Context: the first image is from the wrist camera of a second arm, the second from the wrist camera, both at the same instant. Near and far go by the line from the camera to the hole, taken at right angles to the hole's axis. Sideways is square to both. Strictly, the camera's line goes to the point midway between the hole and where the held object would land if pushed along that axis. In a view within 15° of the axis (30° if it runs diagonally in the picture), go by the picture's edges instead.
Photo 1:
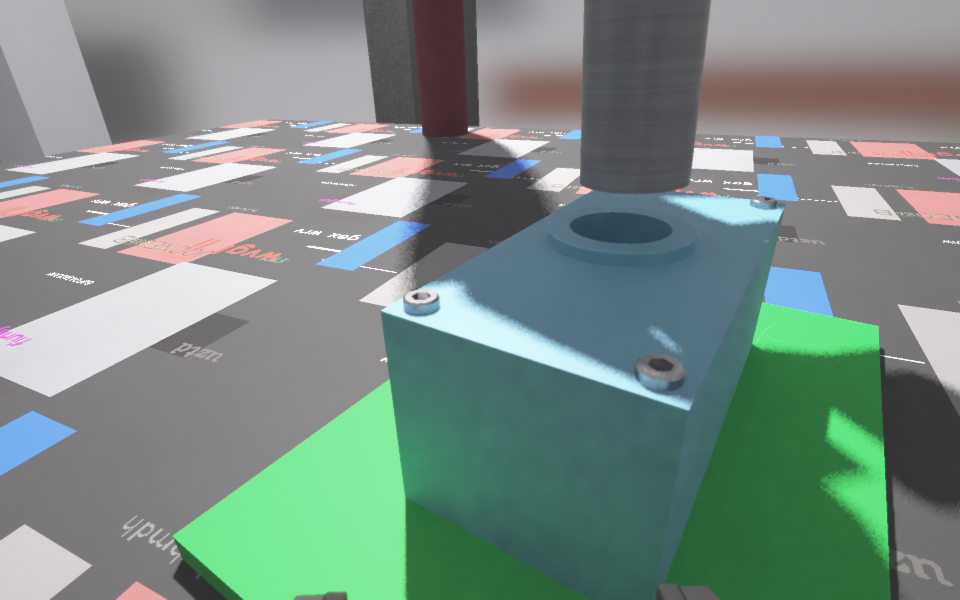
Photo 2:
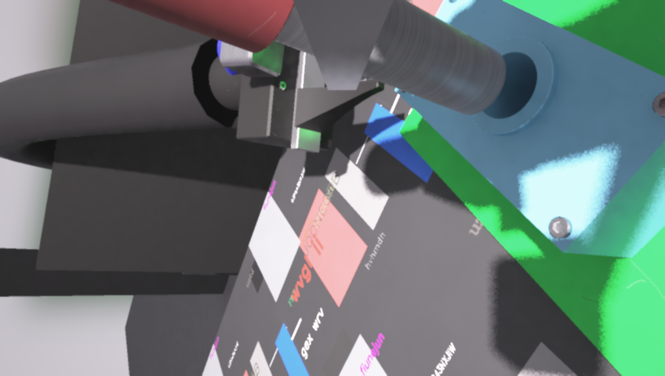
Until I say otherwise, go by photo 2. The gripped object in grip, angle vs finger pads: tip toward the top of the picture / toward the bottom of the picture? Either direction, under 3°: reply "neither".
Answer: neither
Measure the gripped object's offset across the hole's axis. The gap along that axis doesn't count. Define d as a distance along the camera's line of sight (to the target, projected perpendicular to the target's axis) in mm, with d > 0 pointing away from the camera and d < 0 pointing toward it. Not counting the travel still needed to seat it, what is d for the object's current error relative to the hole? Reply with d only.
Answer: 3
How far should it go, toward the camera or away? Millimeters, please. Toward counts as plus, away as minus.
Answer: +3 mm
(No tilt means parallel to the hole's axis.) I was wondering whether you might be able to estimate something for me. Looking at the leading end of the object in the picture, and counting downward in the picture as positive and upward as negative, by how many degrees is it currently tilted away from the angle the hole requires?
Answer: +2.1°
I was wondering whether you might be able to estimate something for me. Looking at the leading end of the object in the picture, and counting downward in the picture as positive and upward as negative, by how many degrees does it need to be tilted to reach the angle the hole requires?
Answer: -2.1°
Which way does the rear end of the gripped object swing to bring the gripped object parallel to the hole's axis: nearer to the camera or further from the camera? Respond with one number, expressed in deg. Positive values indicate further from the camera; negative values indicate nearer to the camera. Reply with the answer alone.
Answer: 0.1
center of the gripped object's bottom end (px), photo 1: (633, 181)
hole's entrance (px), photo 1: (619, 226)
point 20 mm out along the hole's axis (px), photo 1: (628, 142)
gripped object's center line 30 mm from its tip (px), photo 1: (643, 33)
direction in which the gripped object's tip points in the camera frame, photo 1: [0.06, 0.90, 0.43]
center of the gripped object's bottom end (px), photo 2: (475, 81)
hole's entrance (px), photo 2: (505, 85)
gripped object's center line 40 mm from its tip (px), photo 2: (392, 42)
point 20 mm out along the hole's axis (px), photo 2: (469, 70)
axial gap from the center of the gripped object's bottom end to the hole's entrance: 12 mm
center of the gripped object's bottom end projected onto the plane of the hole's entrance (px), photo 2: (496, 89)
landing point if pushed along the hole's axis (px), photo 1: (628, 231)
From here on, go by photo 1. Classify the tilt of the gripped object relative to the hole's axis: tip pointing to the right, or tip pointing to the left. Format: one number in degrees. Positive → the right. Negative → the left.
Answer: 2.0
